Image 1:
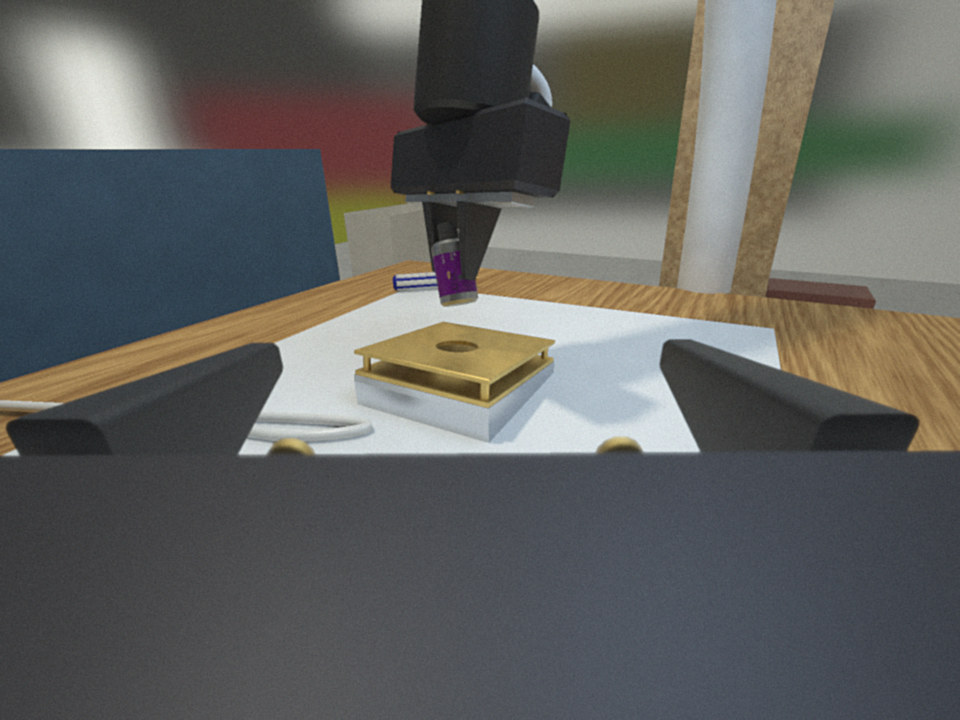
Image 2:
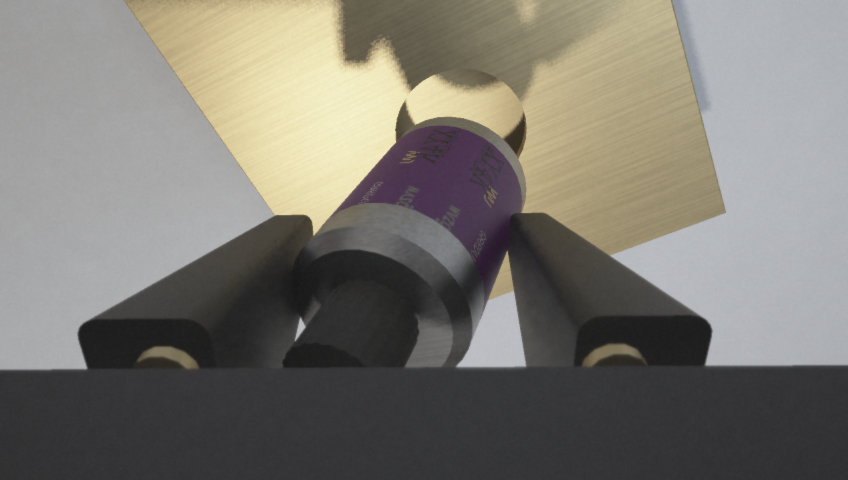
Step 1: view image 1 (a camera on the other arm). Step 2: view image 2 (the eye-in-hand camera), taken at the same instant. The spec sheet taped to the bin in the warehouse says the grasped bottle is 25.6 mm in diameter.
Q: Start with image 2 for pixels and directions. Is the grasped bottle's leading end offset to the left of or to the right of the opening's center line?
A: Left
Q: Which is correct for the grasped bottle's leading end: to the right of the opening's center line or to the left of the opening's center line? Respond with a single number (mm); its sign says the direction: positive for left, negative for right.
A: 1.5
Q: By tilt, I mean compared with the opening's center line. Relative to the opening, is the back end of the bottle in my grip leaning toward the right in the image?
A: No
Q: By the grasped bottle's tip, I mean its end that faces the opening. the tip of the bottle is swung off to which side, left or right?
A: right
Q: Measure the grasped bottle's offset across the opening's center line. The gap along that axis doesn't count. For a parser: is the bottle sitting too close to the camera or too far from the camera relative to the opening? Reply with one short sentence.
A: It is too close to the camera.
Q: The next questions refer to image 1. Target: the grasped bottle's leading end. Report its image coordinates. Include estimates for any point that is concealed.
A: (459, 304)
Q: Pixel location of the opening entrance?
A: (457, 346)
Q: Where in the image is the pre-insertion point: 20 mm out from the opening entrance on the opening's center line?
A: (457, 317)
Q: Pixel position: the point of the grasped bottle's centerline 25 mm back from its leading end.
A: (453, 266)
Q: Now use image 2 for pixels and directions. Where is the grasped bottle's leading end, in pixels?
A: (457, 179)
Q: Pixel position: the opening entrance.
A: (460, 133)
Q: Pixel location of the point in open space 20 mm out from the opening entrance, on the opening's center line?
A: (465, 174)
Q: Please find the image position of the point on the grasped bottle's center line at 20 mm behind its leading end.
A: (422, 237)
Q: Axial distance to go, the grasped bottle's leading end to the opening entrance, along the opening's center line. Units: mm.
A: 28.0 mm
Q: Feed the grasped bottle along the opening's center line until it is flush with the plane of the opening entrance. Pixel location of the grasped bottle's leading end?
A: (452, 122)
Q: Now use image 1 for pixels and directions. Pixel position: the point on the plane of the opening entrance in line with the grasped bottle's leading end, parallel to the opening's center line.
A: (459, 345)
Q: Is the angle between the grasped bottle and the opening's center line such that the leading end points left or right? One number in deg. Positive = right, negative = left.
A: 10.6
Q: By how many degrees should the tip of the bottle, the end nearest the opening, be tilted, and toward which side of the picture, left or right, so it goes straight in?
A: 10.6° to the left
